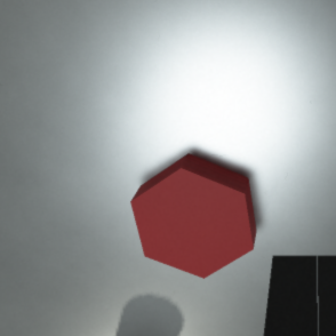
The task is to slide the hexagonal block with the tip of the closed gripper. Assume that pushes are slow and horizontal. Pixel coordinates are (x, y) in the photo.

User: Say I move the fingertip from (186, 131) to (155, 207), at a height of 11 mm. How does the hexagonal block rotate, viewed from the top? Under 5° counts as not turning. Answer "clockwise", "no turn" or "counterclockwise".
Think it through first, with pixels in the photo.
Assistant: In the photo, it goes mostly down.
The center of mass is at (196, 217).
The push's line passes left of the center of mass.
Pushing down, left of the center of mass, turns it counterclockwise.
Answer: counterclockwise
